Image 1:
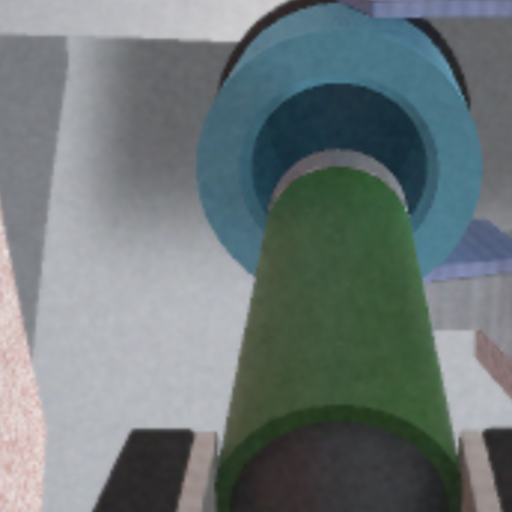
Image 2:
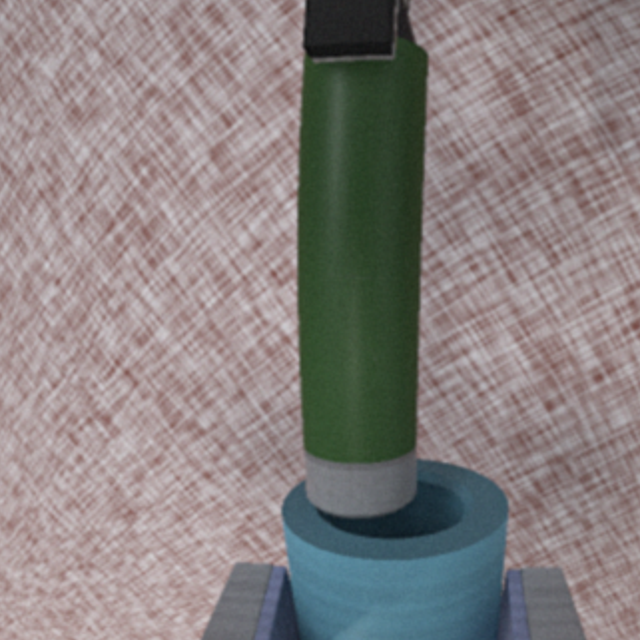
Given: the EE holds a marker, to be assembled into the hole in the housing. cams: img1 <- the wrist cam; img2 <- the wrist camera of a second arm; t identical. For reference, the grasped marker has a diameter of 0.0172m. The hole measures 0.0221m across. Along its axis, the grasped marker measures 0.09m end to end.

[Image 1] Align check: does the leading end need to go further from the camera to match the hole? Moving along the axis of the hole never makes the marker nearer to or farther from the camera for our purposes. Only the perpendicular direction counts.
No
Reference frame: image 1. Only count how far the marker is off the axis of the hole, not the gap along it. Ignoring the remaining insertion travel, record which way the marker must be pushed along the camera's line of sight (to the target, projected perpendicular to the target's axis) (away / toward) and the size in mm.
Toward, 5 mm
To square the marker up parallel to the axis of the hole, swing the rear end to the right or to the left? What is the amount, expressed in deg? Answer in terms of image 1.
Left, 1°
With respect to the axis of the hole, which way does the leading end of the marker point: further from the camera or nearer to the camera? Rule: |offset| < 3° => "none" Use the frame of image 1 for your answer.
none
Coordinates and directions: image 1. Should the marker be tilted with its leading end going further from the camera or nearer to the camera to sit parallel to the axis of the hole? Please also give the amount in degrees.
Nearer, 1°
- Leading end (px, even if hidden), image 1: [338, 214]
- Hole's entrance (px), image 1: [338, 172]
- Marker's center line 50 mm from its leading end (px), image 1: [338, 406]
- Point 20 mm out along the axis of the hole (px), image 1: [335, 226]
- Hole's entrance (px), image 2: [394, 499]
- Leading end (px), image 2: [361, 495]
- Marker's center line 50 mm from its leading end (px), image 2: [361, 159]
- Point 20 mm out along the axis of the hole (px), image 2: [392, 373]
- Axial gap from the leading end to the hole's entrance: 1 mm
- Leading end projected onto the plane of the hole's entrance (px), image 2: [361, 498]
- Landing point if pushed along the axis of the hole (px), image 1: [338, 212]
